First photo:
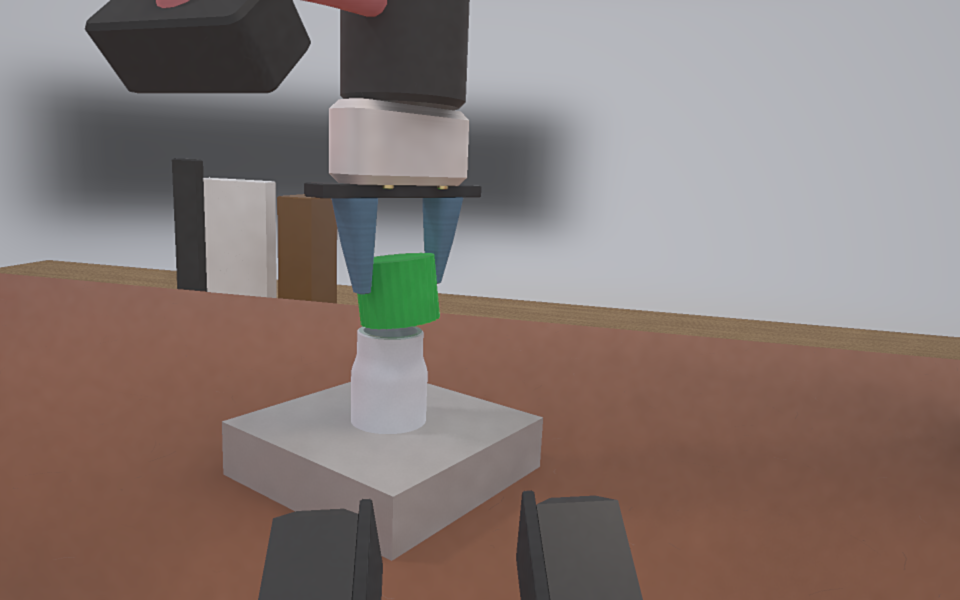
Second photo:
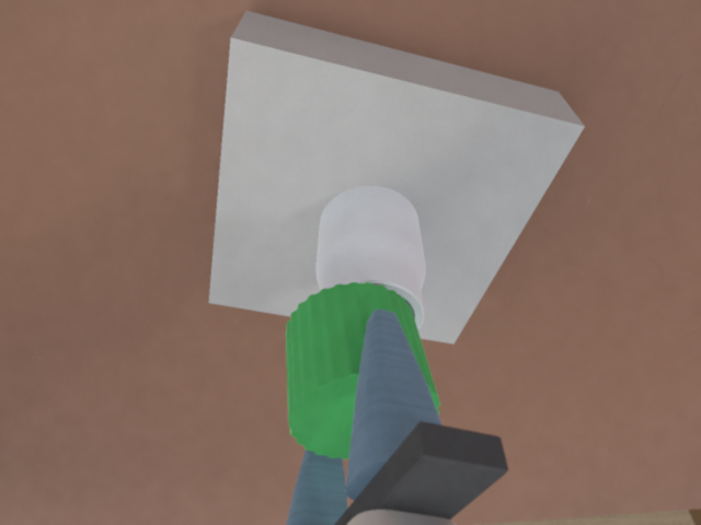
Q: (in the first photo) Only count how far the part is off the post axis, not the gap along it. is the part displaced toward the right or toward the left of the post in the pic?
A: toward the right
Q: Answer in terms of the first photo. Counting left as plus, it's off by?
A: -5 mm
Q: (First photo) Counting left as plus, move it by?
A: 5 mm
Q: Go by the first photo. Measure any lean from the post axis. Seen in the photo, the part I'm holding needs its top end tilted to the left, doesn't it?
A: No
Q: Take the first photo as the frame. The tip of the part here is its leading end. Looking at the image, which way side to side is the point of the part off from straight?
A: Right
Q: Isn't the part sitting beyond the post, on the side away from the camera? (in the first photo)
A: No
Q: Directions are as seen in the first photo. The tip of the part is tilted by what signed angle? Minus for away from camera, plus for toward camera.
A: +2°
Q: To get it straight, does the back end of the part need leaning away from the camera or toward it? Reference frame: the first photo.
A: Toward the camera
